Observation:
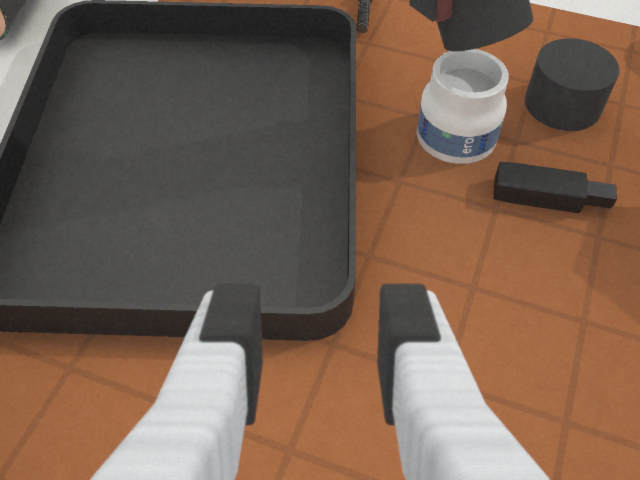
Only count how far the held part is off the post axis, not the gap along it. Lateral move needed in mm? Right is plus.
-3 mm
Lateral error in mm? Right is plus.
3 mm
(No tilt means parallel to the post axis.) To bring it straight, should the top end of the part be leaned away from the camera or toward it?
Lean it 20 degrees toward the camera.
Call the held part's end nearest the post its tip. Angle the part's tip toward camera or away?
away
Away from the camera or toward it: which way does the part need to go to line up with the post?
toward
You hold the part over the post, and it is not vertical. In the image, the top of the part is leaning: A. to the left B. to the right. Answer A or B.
A
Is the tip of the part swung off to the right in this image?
Yes.
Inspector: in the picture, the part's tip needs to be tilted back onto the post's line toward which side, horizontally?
Left
